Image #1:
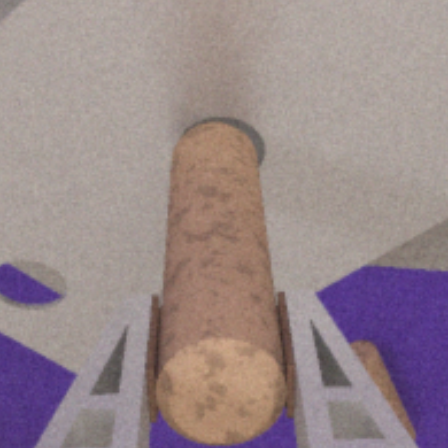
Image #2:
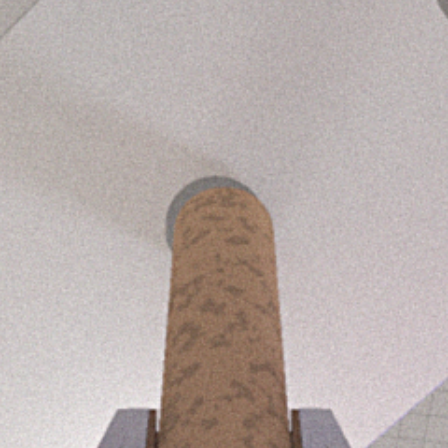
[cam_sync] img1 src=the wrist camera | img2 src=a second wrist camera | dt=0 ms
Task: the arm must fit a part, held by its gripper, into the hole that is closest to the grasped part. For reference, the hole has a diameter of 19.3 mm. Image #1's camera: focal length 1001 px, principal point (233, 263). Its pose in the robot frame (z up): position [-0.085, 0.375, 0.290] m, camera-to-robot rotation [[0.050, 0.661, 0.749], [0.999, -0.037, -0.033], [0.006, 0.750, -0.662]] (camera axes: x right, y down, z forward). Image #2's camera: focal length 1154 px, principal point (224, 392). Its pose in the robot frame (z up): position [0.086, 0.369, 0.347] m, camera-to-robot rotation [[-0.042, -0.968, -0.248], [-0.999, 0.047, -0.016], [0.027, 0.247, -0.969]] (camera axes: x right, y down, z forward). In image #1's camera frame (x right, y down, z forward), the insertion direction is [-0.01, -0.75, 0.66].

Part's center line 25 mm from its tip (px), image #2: (224, 294)
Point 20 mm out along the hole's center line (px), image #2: (218, 240)

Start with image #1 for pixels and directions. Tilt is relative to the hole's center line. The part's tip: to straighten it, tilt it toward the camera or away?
Toward, by 20°.

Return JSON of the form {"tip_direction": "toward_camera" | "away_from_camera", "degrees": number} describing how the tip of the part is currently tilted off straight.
{"tip_direction": "away_from_camera", "degrees": 20}

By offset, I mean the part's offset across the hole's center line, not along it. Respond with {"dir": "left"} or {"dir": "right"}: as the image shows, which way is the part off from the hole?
{"dir": "left"}

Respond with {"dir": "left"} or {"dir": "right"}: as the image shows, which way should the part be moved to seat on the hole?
{"dir": "right"}

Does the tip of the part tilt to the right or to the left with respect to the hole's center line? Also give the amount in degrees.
1 deg left
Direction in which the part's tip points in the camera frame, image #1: [-0.03, -0.48, 0.88]
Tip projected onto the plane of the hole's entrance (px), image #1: (214, 151)
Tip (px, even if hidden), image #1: (214, 159)
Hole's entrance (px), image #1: (221, 151)
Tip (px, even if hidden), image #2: (224, 228)
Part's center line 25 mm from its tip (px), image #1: (215, 209)
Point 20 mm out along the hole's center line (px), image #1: (220, 217)
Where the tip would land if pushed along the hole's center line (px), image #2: (223, 226)
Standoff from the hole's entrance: 3 mm
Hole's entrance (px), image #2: (215, 227)

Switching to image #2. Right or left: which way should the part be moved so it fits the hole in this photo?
left
